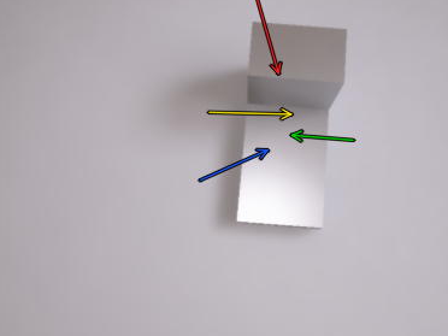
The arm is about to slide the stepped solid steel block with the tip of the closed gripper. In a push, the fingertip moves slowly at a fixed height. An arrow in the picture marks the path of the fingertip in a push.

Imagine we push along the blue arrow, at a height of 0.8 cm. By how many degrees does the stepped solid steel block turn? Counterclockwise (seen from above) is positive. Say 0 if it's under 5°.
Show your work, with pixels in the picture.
The push goes from (200, 180) to (267, 150).
In the picture, it goes mostly right.
The center of mass is at (288, 109). Projected to the push's height, it's at (286, 115).
The push's line passes below the center of mass.
Pushing right, below the center of mass, turns it counterclockwise.
Answer: 16
